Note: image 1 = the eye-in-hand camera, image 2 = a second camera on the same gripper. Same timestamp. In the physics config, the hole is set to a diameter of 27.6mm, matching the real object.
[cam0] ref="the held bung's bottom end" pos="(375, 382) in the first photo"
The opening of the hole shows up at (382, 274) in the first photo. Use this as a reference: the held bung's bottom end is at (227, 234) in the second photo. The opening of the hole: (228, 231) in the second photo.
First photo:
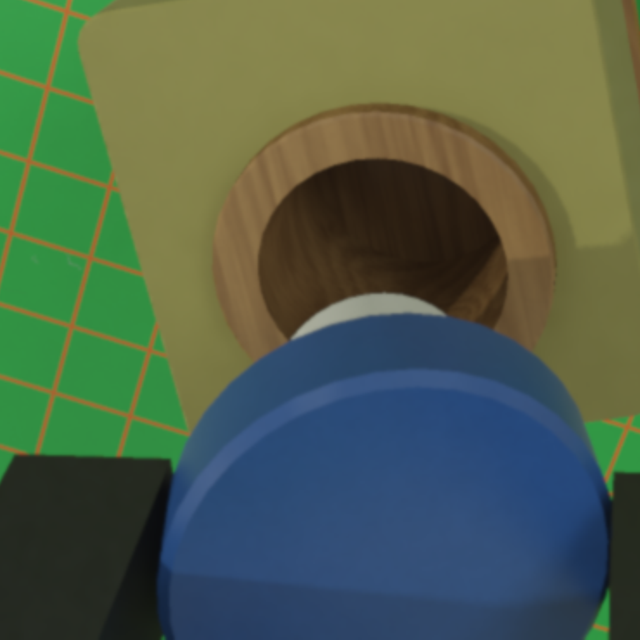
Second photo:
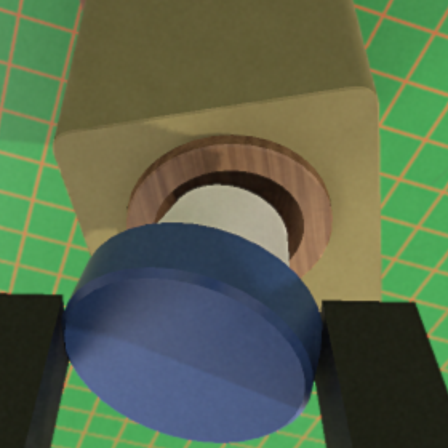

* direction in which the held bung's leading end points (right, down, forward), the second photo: [0.27, -0.72, 0.64]
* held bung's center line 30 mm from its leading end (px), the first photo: (396, 578)
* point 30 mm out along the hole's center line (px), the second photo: (231, 355)
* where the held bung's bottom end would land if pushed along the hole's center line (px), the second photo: (226, 199)
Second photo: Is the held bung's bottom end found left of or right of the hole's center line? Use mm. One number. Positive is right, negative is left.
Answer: -0.2
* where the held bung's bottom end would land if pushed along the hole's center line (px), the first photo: (390, 335)
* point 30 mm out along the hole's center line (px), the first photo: (323, 438)
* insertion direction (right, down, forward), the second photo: [0.04, -0.73, 0.68]
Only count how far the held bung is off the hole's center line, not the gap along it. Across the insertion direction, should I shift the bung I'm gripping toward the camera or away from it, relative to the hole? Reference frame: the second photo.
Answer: I should shift it away from the camera.
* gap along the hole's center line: 9.4 mm
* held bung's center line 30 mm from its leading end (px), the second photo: (181, 367)
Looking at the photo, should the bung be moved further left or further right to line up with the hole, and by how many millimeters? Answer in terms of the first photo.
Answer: Further left, 3.0 mm
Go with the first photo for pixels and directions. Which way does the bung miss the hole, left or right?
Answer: right
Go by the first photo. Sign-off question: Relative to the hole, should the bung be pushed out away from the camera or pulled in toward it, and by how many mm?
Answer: In toward the camera, 6.9 mm
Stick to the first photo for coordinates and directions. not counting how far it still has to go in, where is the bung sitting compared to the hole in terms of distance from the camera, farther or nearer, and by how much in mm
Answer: farther, 6.9 mm
